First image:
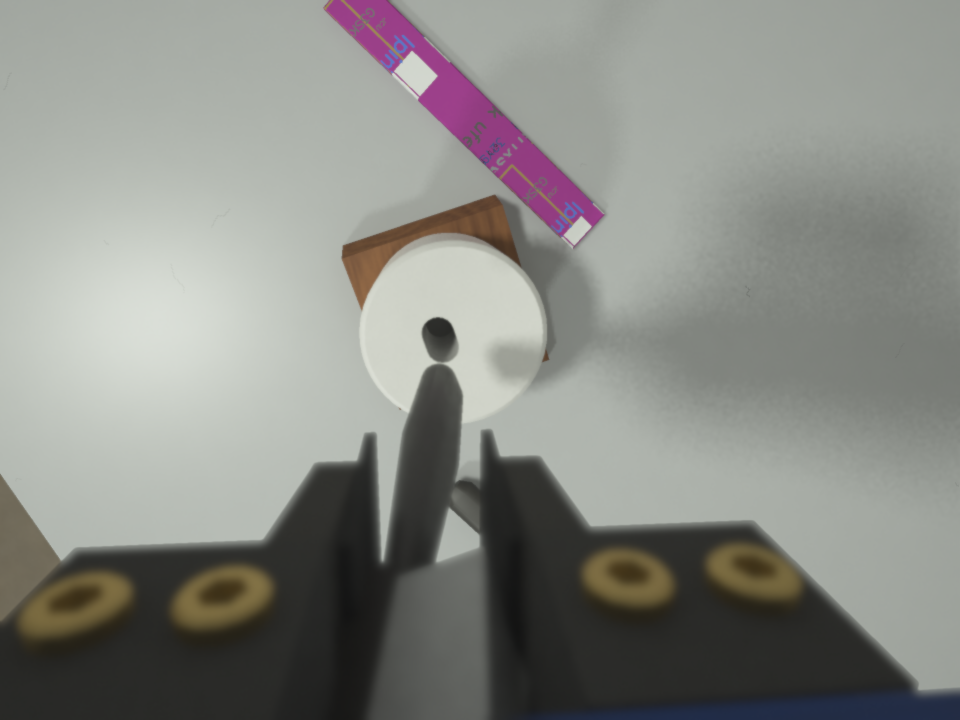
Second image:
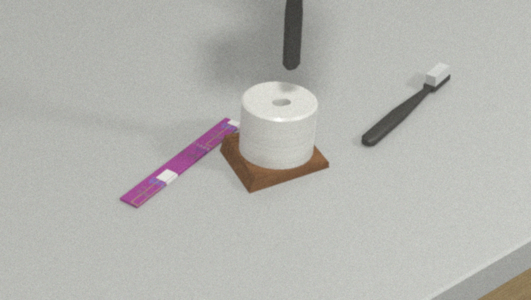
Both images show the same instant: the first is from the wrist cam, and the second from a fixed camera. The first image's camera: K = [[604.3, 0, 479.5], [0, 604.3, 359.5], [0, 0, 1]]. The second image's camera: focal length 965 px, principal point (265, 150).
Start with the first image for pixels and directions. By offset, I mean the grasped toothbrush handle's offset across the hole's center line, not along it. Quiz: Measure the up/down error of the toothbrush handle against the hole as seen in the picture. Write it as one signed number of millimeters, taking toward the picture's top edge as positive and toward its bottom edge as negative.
-4.9 mm
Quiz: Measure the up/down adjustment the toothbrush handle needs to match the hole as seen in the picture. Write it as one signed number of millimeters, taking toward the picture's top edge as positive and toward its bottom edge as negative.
+4.9 mm
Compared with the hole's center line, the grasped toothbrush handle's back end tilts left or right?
Left
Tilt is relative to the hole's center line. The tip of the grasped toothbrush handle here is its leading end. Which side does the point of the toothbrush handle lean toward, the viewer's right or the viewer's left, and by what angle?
The viewer's right, 4.5°
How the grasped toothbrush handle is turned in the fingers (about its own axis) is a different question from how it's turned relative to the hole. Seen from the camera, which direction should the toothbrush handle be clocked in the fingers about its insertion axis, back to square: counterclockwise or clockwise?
clockwise
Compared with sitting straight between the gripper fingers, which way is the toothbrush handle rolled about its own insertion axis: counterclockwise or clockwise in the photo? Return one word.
counterclockwise
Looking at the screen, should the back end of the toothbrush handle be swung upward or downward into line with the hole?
downward
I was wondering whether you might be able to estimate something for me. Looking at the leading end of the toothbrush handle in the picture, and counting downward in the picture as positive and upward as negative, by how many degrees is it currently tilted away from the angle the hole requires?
+2.2°
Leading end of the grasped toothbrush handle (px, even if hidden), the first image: (443, 384)
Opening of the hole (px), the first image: (440, 340)
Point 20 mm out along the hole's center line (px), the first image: (442, 357)
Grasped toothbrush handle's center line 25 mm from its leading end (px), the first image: (437, 415)
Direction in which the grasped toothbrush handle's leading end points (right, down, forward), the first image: [-0.01, -0.22, 0.98]
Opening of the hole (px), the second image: (281, 102)
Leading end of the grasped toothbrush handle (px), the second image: (291, 68)
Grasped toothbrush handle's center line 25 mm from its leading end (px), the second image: (292, 37)
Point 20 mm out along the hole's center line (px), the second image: (283, 78)
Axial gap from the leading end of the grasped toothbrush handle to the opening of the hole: 28.1 mm
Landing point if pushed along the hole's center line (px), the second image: (288, 102)
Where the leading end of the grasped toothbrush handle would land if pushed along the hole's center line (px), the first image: (440, 356)
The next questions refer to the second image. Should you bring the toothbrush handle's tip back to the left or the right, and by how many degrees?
The left, 1.5°
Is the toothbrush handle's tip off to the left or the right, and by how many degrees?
The right, 1.5°
